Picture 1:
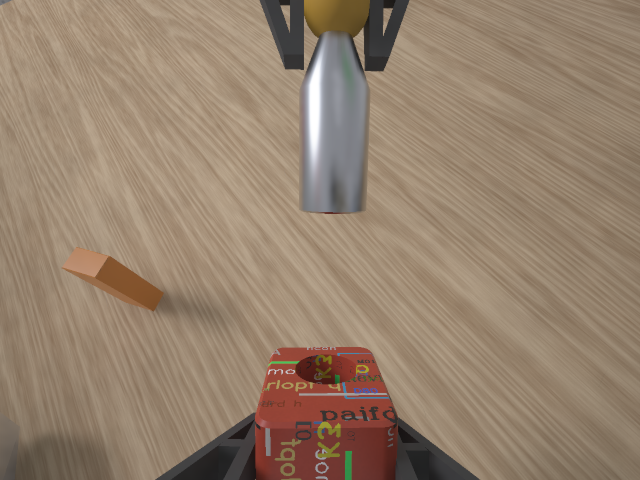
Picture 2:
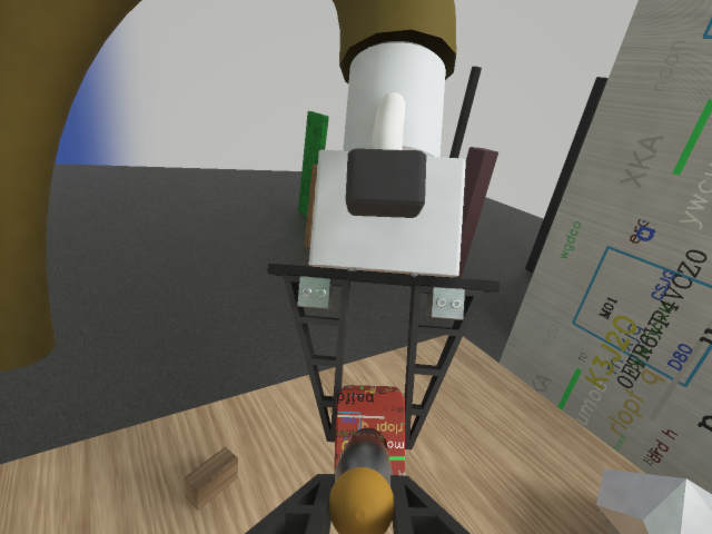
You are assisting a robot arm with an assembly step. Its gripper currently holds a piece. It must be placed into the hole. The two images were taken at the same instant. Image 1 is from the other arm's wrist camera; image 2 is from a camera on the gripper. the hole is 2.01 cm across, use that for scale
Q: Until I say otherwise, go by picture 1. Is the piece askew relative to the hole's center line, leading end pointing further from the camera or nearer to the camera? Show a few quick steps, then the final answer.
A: Leading end at (332, 210)
50 mm back along its center line: (336, 17)
If it were straight, that would be at (334, 23)
The difference has a component of 6.7 px nearer to the camera
At about 1.97 px/mm, that's 6.7 / 1.97 = 3.4 mm
Its tail end leans asin(3.4 / 50) = 4° that way, so its leading end points further from the camera
=> further
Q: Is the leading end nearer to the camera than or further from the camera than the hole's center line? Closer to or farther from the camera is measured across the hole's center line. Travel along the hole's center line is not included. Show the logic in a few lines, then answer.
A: Picture 1: leading end at (332, 210), hole at (326, 368)
Picture 2: leading end at (365, 460), hole at (368, 448)
Let g be the gap along the axis, d the offset away from picture 1's camera, and s the offset to the right in picture 1
s ≈ 1.4 mm
In picture 1 it looks 41.9 mm out along the axis: 0.9 g + 0.45 d = 41.9
In picture 2 it looks 4.4 mm out along the axis: 0.23 g + 0.97 d - 0.04 s = 4.4
Solving: g = 50.2 mm, d = -7.3 mm
=> nearer
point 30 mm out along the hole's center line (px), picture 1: (327, 276)
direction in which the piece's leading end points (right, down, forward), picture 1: [-0.01, 0.98, 0.18]
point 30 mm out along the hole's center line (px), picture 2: (367, 465)
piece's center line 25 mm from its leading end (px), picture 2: (363, 477)
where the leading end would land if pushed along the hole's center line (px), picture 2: (366, 432)
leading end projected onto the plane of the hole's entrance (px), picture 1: (330, 380)
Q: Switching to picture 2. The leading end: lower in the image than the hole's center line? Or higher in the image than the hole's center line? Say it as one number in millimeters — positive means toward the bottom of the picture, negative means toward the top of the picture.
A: -7.6
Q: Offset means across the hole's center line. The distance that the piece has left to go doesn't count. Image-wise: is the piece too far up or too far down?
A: Too far up
